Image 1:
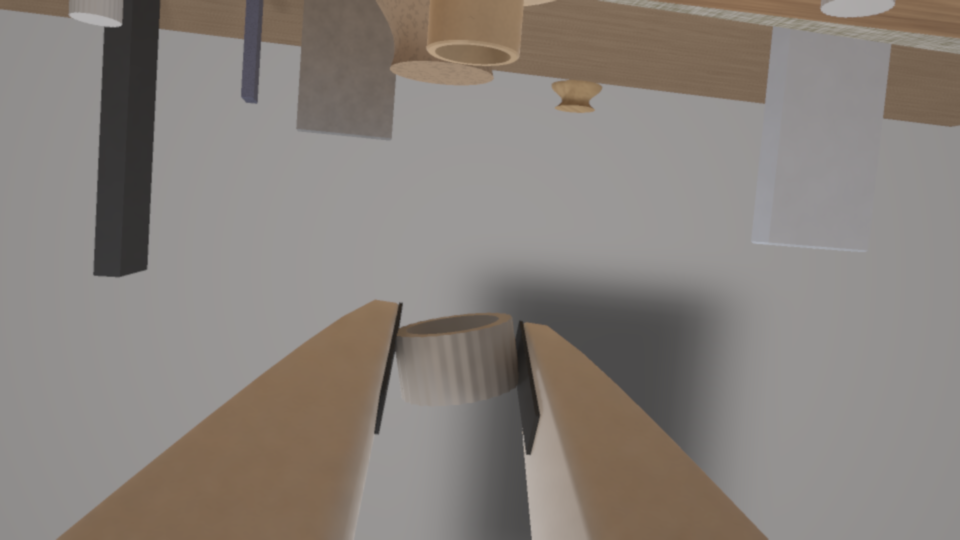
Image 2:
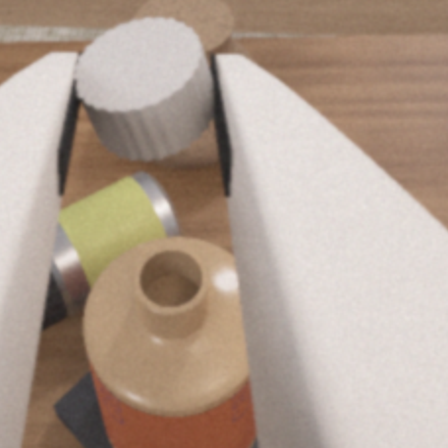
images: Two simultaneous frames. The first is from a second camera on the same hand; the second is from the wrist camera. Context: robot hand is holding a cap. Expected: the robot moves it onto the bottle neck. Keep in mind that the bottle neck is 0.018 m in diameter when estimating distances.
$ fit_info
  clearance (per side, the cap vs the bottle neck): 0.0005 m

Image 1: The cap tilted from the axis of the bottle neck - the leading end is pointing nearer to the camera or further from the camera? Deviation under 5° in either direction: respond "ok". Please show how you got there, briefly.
Leading end at [452, 324]
10 mm back along its center line: [458, 372]
If it were straight, that would be at [448, 372]
The difference has a component of 0.2 px further from the camera
At about 1.04 px/mm, that's 0.2 / 1.04 = 0.2 mm
Its back end leans asin(0.2 / 10) = 1° that way, so its leading end points nearer to the camera
=> ok

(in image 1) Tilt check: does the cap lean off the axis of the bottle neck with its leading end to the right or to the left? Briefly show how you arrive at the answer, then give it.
Leading end at [452, 324]
10 mm back along its center line: [458, 372]
If it were straight, that would be at [448, 372]
The difference has a component of 10.1 px to the right
At about 4.92 px/mm, that's 10.1 / 4.92 = 2.1 mm
Its back end leans asin(2.1 / 10) = 12° that way, so its leading end points to the left
=> left
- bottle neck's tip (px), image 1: [472, 54]
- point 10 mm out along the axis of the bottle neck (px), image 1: [468, 107]
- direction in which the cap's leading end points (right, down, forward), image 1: [-0.13, -0.99, -0.08]
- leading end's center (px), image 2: [156, 110]
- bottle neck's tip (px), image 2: [171, 277]
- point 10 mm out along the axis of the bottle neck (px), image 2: [168, 253]
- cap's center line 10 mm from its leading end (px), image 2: [141, 74]
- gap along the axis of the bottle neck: 52.9 mm
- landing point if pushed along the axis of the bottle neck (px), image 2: [170, 265]
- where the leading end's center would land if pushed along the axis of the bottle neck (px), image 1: [472, 59]
